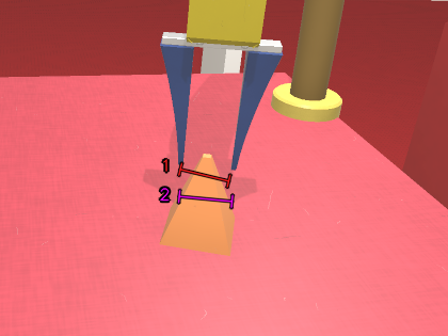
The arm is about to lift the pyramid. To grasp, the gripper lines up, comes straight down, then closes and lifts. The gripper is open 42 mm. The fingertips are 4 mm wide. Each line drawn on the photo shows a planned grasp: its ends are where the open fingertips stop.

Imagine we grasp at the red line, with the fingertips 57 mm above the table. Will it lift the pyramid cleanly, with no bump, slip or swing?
Yes.
